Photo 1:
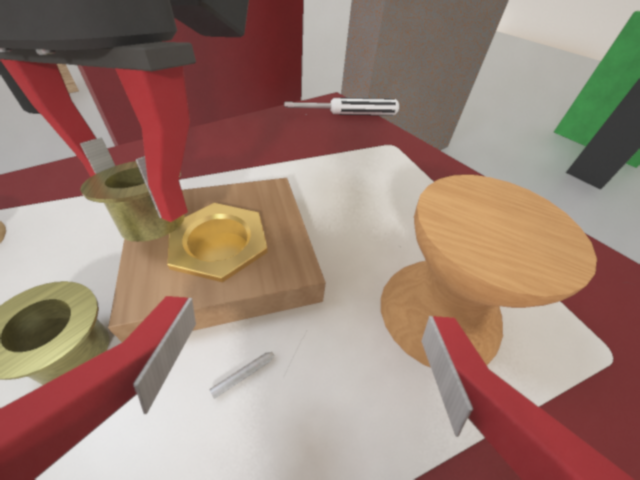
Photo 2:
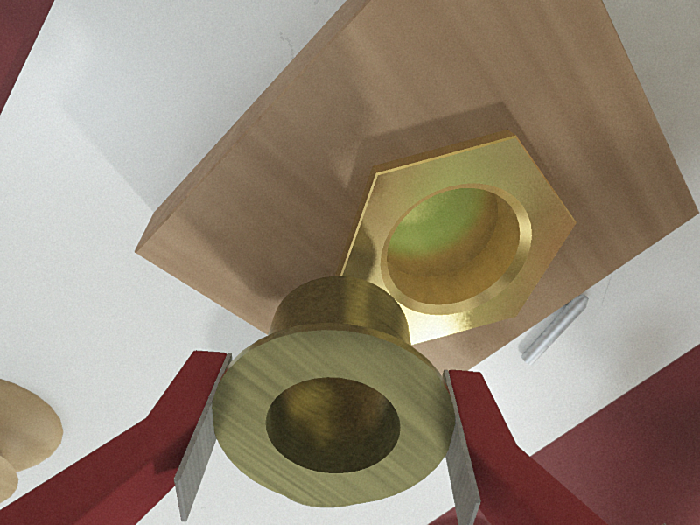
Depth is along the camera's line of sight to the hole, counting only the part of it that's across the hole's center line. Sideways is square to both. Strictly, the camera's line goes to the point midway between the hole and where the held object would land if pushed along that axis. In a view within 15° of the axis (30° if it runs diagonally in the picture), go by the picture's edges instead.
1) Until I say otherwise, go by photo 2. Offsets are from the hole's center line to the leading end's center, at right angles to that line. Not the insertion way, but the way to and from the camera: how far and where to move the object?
4.2 mm closer to the camera

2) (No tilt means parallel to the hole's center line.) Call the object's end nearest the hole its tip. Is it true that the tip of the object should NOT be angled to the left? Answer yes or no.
no

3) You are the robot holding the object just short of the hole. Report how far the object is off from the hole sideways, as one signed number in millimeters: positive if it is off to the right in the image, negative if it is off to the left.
-33.3 mm

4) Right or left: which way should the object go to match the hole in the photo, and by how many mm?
Right, 33.3 mm

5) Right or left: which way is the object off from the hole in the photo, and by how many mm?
Left, 33.3 mm

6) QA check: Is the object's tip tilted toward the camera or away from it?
The tip is tilted 9° away from the camera.
